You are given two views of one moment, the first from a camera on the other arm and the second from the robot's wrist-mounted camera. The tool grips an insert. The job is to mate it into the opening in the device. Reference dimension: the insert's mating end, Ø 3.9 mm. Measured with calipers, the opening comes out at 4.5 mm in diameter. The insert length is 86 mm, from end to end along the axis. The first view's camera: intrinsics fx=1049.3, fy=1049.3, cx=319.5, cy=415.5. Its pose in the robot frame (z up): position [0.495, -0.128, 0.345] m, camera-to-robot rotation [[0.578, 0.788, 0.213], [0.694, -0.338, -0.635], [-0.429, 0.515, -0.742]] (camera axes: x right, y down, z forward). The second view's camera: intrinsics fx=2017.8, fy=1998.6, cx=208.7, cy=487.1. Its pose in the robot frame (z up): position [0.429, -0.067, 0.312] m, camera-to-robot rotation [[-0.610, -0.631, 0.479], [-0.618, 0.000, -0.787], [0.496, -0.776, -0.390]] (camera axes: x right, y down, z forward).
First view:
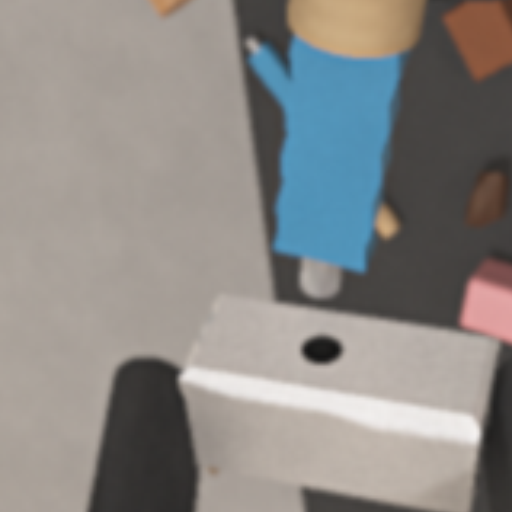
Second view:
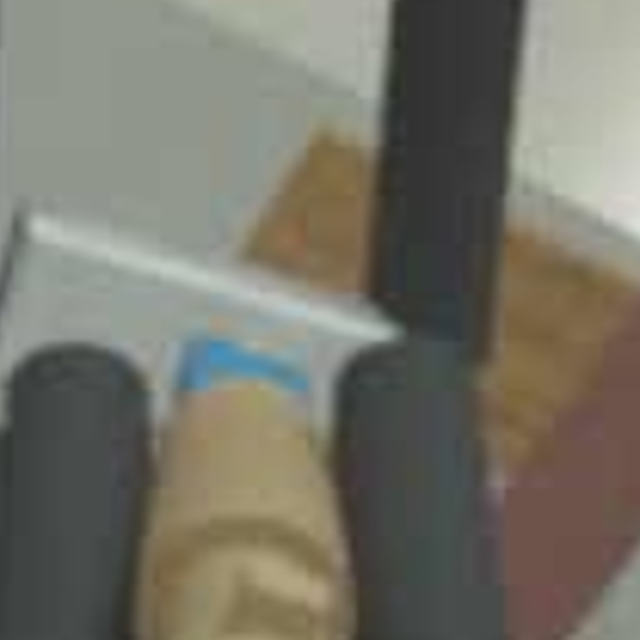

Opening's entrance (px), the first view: (321, 349)
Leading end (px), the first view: (319, 285)
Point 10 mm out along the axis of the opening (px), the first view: (319, 280)
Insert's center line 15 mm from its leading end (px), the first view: (336, 157)
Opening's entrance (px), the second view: (220, 367)
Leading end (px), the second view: (240, 365)
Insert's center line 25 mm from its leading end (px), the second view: (241, 447)
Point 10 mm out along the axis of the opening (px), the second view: (236, 393)
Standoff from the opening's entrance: 11.6 mm
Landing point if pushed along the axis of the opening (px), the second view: (221, 336)
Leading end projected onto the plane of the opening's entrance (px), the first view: (322, 366)
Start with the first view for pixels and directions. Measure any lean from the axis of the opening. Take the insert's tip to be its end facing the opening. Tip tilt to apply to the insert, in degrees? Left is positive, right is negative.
-7.5°
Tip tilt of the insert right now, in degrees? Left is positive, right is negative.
+7.5°
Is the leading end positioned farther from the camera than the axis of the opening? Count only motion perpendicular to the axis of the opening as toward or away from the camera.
No
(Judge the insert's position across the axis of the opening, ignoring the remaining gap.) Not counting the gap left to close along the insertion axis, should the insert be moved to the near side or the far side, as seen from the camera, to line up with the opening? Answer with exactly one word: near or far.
far
